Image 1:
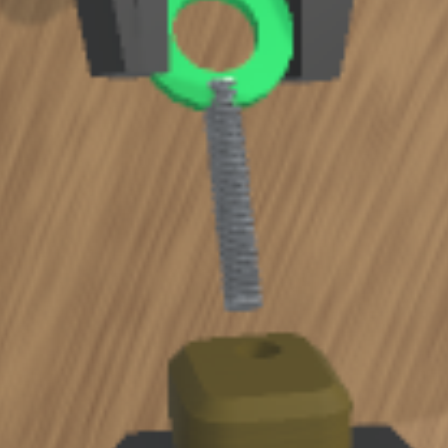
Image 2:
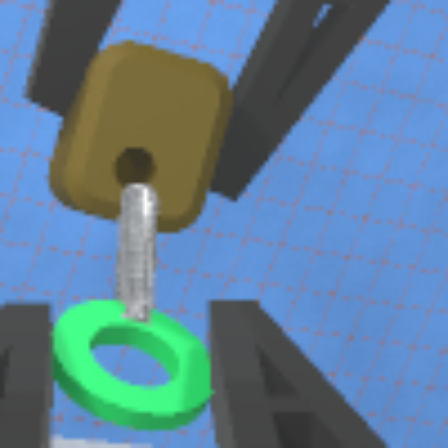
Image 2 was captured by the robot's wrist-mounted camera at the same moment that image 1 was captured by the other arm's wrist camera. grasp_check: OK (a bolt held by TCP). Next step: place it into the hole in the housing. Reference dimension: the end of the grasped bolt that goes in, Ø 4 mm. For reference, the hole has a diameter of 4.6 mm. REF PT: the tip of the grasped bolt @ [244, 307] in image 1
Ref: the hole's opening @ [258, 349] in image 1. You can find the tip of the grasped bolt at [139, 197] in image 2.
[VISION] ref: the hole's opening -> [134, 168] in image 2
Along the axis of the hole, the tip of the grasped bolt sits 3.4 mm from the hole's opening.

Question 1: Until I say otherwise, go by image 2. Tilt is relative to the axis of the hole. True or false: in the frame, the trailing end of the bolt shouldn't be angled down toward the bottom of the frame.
True
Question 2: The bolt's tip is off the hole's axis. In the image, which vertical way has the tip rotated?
Up
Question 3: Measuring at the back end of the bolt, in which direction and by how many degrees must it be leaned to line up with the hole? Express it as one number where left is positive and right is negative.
-9.2°
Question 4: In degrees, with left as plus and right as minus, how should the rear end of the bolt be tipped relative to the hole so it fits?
-9.2°
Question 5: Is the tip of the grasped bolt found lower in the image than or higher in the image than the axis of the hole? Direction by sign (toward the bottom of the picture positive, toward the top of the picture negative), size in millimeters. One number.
3.1
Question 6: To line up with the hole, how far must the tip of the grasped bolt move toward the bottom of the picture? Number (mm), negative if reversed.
-3.1
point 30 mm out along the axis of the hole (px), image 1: [257, 42]
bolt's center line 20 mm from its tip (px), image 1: [222, 114]
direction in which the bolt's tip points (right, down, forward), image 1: [0.11, 0.98, -0.14]
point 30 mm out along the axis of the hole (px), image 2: [186, 168]
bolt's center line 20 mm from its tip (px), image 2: [133, 311]
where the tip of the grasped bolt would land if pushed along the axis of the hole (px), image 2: [134, 197]
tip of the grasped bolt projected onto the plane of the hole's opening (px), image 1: [244, 339]
